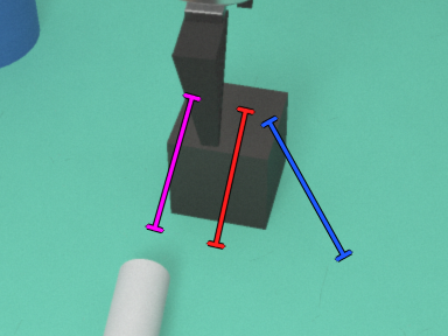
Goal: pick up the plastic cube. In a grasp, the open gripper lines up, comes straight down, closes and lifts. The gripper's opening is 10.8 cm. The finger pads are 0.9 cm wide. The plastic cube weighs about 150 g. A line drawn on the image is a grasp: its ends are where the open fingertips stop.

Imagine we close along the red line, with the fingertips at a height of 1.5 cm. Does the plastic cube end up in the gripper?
Yes.
